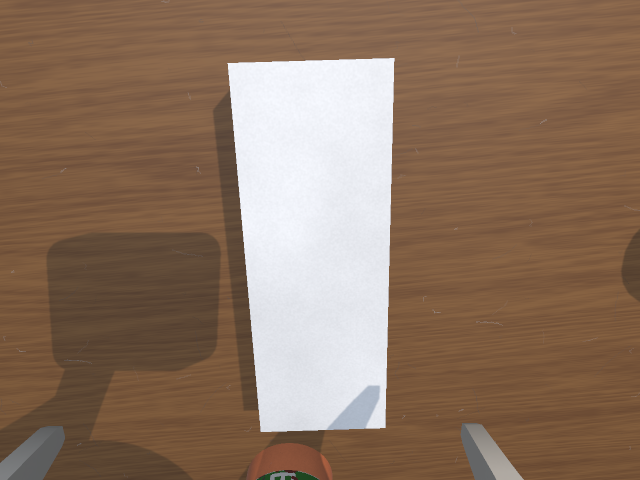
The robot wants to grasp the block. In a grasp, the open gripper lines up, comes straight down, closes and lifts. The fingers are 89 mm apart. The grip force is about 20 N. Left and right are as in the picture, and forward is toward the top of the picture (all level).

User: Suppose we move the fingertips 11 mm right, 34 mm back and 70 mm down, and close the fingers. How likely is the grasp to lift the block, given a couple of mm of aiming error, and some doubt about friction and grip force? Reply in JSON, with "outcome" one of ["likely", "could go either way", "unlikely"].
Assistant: {"outcome": "likely"}
